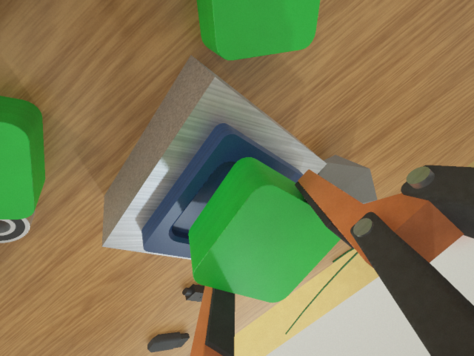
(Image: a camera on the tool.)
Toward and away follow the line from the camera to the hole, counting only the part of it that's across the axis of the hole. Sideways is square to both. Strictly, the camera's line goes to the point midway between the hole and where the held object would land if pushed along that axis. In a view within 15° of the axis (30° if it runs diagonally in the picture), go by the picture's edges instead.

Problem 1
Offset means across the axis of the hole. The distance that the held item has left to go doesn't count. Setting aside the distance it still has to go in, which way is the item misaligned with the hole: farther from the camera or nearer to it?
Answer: Nearer
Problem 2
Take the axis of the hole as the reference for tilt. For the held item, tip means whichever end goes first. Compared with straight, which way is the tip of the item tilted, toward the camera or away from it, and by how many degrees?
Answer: Away from the camera, 13°
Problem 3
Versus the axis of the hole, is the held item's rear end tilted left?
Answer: Yes
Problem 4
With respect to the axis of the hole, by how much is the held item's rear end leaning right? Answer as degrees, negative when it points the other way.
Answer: -3
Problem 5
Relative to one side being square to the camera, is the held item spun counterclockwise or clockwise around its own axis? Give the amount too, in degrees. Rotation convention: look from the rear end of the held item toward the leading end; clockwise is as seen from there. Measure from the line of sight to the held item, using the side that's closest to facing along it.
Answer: Counterclockwise, 31°
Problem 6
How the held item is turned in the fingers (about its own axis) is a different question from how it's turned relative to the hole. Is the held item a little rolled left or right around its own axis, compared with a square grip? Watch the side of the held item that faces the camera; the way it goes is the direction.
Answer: Left
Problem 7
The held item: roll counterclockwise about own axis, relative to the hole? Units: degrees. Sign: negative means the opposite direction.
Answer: +2
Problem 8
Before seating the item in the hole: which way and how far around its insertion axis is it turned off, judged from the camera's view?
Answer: counterclockwise 2°
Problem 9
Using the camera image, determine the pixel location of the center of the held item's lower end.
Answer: (254, 216)
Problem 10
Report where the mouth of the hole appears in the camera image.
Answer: (233, 213)
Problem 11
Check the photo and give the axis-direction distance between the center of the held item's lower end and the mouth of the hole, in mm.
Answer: 12.3 mm
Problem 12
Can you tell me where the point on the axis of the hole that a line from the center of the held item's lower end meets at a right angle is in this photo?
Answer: (242, 229)
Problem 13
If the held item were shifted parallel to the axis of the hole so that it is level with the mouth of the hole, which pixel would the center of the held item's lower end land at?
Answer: (244, 201)
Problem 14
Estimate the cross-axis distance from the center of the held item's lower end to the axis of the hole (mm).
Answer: 9.8 mm
